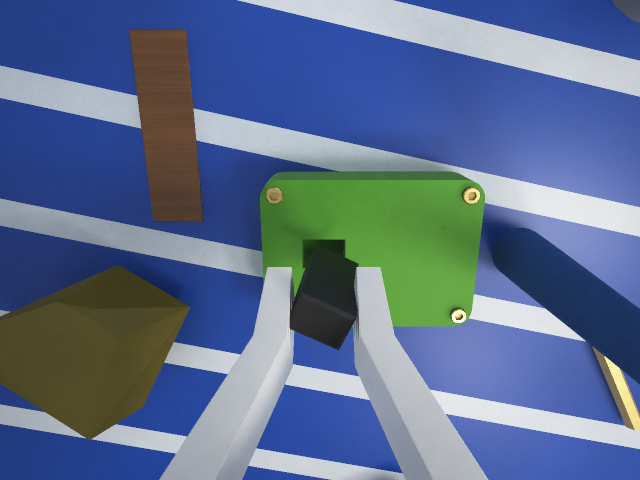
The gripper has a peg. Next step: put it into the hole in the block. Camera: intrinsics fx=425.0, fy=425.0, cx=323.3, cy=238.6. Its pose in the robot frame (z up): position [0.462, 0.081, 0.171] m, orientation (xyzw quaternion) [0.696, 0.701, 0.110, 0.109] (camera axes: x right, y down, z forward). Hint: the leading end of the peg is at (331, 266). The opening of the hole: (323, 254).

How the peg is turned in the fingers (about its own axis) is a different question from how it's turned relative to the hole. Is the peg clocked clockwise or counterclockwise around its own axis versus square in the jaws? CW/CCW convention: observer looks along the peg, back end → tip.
Clockwise
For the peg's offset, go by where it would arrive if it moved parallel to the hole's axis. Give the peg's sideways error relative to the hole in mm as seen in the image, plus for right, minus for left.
+3 mm
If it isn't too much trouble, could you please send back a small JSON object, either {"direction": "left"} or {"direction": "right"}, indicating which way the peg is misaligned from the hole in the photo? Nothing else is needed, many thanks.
{"direction": "right"}
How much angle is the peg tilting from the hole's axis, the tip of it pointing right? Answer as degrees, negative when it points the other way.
+5.1
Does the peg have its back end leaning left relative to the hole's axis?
Yes
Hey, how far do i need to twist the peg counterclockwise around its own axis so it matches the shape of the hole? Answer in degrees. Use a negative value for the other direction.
+24.3
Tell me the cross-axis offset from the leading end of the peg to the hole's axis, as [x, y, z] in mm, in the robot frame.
[0.1, -2.5, 0.0]
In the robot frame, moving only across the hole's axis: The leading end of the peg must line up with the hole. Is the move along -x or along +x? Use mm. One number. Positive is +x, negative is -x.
0
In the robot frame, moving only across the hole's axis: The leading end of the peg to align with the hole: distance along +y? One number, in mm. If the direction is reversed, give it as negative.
-3
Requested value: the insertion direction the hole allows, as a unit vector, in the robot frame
[0.00, 0.00, -1.00]
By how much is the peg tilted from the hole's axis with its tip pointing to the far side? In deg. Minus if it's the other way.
-0.5
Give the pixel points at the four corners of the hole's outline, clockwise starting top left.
(302, 239), (345, 239), (345, 268), (302, 268)
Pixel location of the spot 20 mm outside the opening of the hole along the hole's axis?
(323, 274)
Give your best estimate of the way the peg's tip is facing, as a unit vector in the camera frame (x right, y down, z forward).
[0.09, -0.31, 0.95]
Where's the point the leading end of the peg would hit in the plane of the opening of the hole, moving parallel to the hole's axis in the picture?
(330, 254)
